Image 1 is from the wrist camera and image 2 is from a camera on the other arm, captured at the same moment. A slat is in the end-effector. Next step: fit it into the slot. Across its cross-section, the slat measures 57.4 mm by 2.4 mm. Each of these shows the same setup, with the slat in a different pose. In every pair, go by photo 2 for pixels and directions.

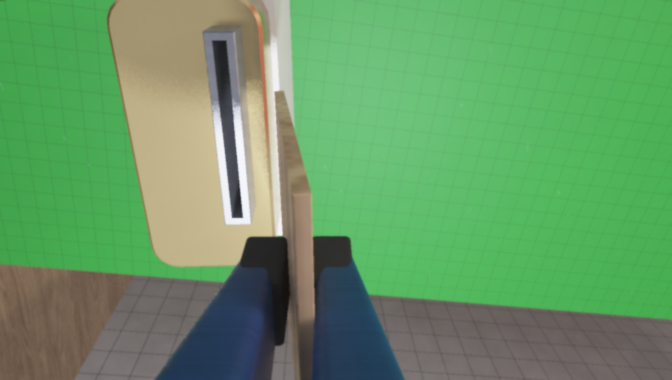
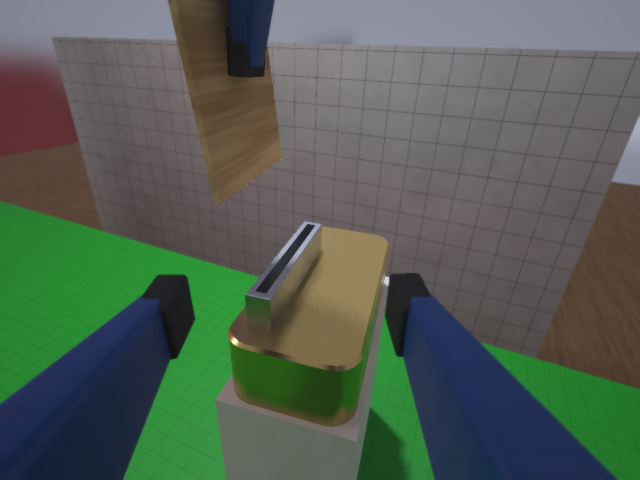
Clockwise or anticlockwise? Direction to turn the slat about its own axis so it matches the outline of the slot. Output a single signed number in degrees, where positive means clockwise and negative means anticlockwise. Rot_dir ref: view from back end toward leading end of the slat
0
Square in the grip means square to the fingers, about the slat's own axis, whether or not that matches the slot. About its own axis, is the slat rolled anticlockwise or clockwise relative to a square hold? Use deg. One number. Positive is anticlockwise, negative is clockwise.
0
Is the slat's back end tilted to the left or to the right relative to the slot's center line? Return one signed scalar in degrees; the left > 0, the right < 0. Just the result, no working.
7
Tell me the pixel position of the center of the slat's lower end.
[253, 177]
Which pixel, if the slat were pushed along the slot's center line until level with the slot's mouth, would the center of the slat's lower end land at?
[256, 237]

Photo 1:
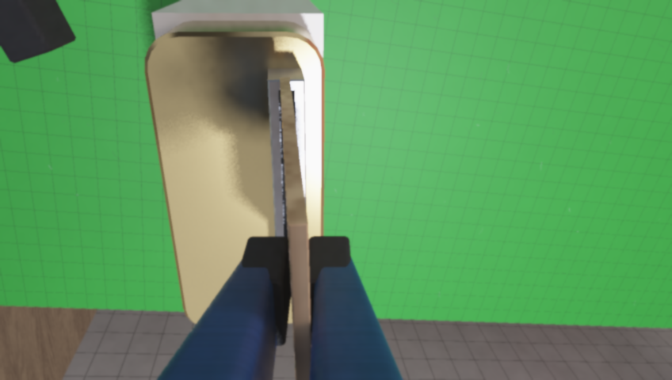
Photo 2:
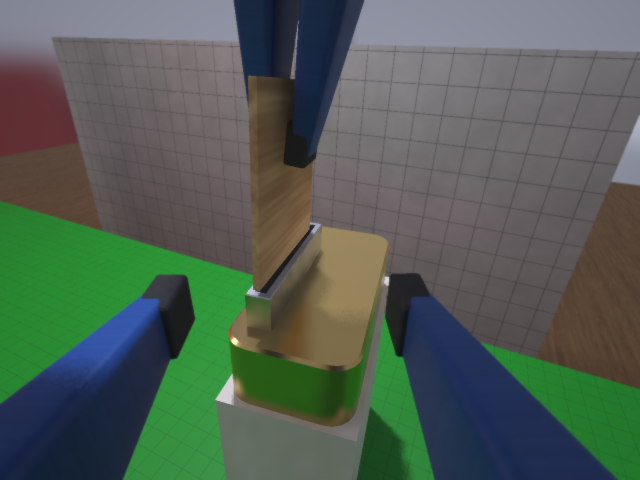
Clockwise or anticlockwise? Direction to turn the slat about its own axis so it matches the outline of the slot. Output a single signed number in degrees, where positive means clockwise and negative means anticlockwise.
1
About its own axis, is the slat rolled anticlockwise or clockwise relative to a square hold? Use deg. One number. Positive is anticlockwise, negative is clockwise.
0
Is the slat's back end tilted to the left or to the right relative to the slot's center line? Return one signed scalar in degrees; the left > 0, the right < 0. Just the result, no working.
-1
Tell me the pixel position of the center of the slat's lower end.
[286, 254]
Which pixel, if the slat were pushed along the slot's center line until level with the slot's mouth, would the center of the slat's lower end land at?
[286, 258]

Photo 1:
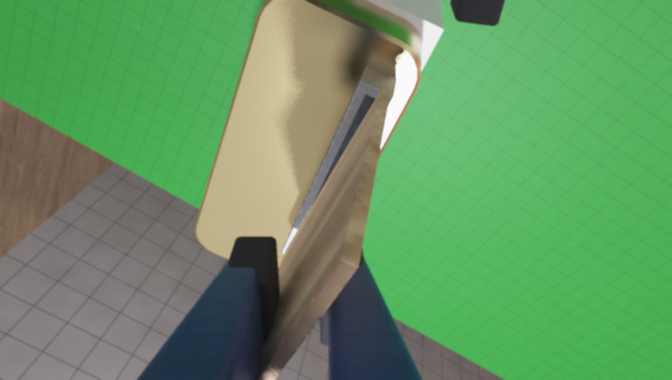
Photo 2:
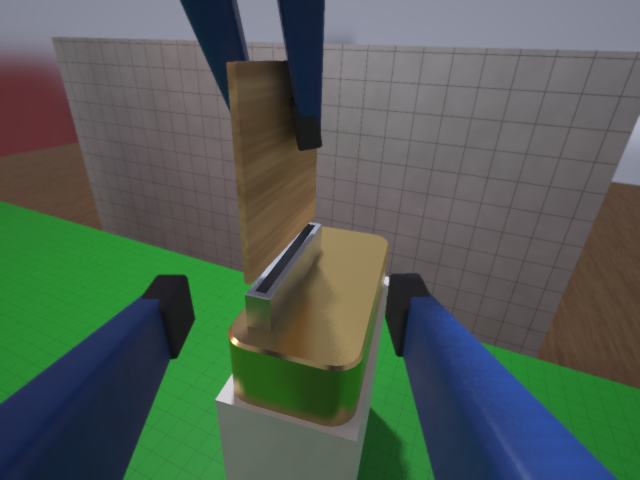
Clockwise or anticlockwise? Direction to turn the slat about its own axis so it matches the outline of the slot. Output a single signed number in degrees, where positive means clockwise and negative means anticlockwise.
-4
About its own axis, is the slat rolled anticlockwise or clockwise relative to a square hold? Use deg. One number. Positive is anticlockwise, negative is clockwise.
-27
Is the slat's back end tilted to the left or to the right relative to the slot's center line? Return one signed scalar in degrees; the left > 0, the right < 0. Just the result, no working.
0
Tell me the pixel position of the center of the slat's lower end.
[285, 244]
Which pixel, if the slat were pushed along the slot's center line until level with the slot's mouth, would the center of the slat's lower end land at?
[285, 260]

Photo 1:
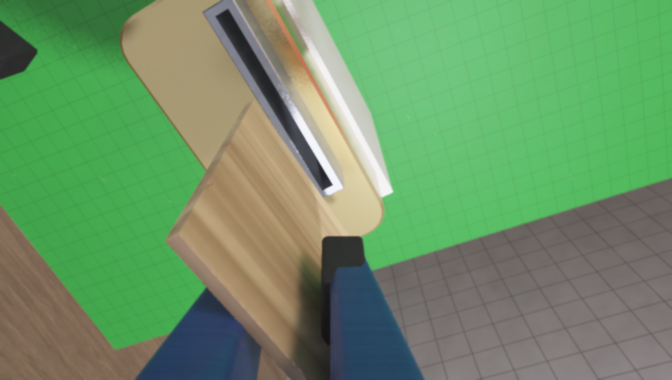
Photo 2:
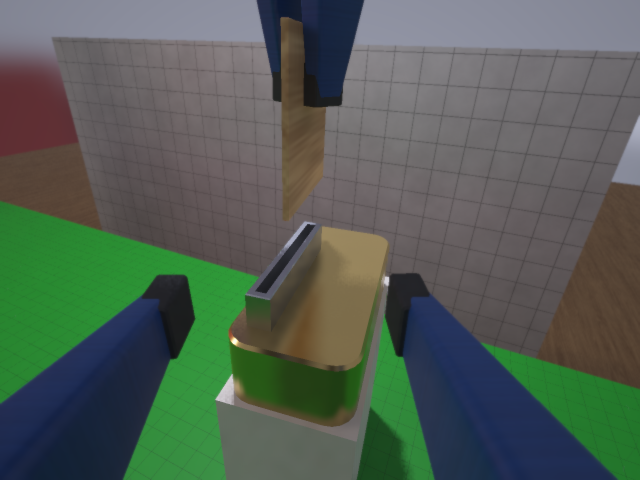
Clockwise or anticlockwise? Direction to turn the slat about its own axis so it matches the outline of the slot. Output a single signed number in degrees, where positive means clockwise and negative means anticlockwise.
3
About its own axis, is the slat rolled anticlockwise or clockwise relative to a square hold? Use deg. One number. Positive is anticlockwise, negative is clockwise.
31
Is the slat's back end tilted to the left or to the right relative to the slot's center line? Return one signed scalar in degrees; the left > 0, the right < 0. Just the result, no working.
0
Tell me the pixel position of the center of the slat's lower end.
[305, 195]
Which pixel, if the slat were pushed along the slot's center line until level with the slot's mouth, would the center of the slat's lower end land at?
[305, 232]

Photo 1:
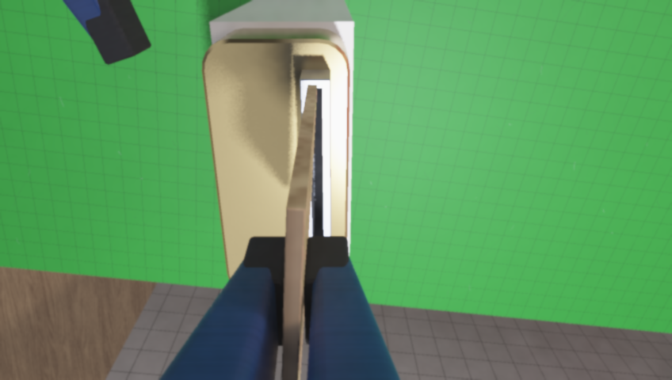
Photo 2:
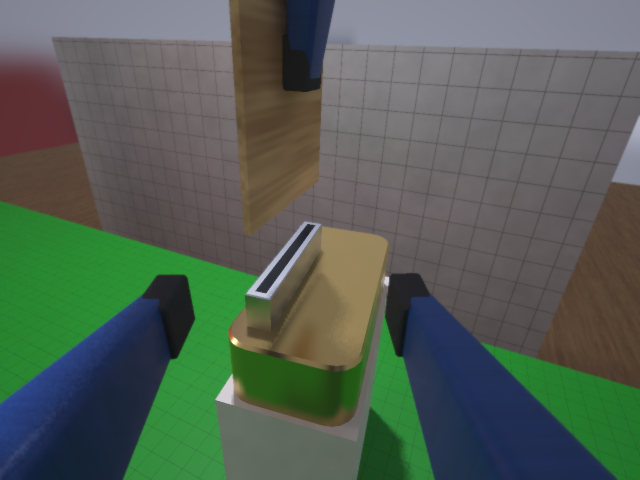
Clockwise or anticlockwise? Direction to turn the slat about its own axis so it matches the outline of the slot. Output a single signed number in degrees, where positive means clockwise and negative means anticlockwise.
-4
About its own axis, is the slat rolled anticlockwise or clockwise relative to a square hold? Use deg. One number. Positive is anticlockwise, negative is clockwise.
-4
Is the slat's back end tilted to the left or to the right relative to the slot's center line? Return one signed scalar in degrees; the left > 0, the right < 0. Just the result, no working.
0
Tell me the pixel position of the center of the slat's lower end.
[288, 203]
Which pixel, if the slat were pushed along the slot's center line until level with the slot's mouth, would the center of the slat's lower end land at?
[288, 262]

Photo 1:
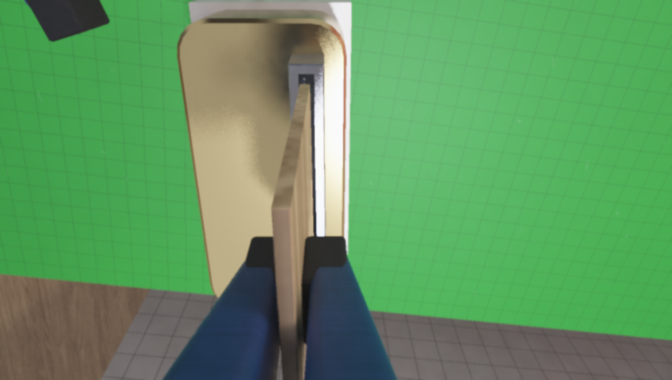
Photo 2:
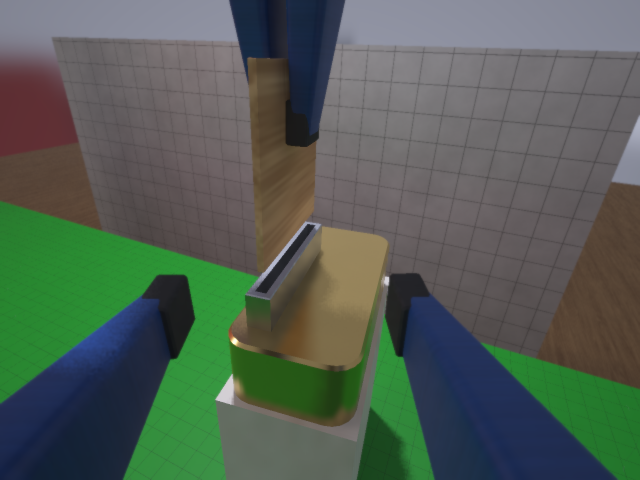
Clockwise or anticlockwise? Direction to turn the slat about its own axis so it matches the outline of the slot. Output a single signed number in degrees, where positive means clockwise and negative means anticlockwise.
0
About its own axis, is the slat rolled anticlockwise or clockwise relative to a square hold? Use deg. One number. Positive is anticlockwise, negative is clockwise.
0
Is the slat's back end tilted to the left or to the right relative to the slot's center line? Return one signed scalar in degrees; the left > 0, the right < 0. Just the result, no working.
0
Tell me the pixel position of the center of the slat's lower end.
[290, 236]
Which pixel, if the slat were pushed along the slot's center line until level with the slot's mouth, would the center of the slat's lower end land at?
[290, 252]
